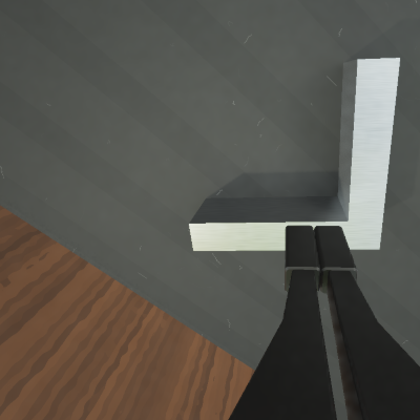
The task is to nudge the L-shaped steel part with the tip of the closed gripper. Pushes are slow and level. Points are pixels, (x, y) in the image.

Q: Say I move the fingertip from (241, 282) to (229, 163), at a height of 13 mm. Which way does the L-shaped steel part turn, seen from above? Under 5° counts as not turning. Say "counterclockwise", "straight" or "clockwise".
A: clockwise
